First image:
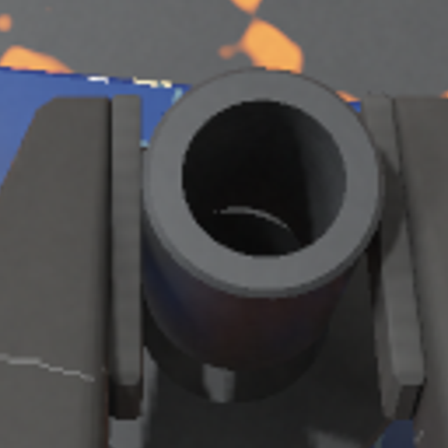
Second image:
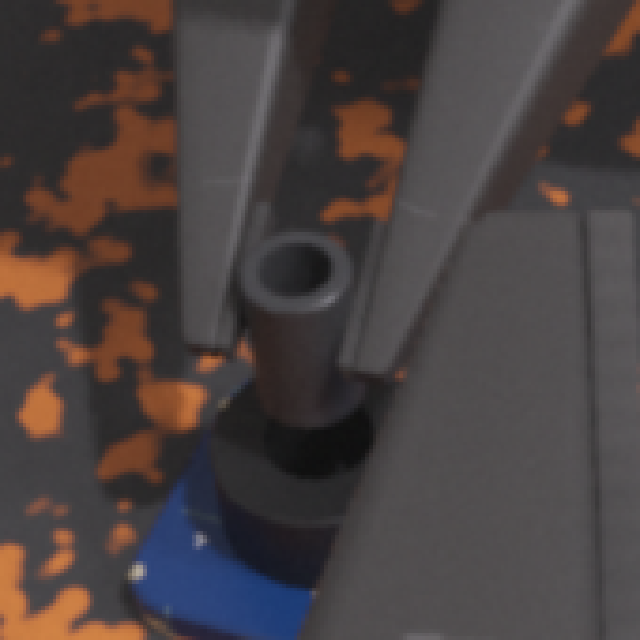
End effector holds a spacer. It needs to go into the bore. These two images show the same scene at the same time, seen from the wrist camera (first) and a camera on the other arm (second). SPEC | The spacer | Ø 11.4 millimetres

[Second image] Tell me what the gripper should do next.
It's lined up and straight, so guide it straight in.
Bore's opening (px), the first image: (233, 305)
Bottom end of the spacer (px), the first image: (240, 272)
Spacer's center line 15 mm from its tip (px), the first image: (259, 196)
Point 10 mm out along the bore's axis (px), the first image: (242, 264)
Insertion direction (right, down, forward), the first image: [0.00, 0.34, 0.94]
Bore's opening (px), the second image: (318, 436)
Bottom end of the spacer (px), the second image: (311, 386)
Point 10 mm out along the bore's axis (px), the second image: (310, 375)
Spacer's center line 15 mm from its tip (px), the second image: (298, 290)
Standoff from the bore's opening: 8.2 mm
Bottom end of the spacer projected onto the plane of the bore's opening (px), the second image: (318, 436)
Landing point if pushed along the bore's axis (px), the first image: (233, 305)
